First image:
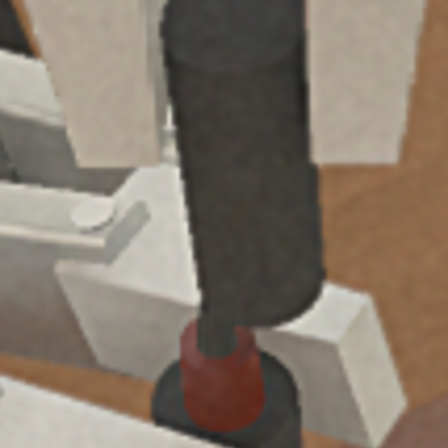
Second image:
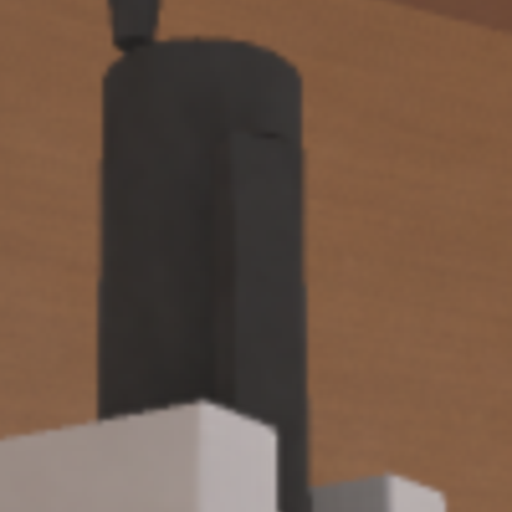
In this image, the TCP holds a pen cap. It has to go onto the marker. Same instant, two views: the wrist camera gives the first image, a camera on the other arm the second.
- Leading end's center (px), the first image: (261, 279)
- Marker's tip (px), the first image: (212, 301)
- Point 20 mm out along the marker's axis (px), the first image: (192, 131)
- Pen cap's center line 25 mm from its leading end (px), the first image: (238, 61)
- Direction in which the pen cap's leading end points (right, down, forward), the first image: [-0.03, 0.67, 0.74]
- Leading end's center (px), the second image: (202, 78)
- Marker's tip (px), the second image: (134, 45)
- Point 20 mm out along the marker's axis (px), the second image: (137, 417)
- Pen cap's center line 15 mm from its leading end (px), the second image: (202, 348)
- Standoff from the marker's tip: 0.8 mm
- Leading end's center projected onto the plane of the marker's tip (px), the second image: (202, 65)
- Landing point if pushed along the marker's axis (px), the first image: (262, 285)
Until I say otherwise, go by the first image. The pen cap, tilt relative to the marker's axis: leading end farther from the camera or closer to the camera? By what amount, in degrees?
Farther, 1°
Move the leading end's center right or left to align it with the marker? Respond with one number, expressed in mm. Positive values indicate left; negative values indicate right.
4.2
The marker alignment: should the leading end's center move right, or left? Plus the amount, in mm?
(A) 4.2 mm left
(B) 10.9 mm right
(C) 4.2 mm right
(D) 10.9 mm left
A
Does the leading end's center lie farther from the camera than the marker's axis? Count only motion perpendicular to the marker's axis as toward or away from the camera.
Yes
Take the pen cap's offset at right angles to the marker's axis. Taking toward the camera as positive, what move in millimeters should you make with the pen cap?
1.1 mm
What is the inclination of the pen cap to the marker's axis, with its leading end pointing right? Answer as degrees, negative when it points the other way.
1
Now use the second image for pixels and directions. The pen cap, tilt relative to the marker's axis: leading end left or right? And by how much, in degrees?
Right, 1°
